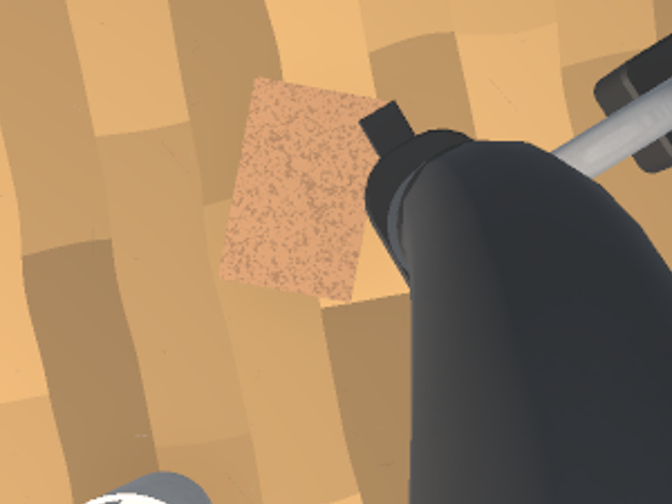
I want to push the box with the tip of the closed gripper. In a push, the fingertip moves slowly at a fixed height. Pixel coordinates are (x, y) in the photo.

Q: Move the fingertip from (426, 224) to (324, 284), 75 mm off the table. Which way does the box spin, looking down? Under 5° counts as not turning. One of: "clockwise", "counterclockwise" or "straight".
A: clockwise
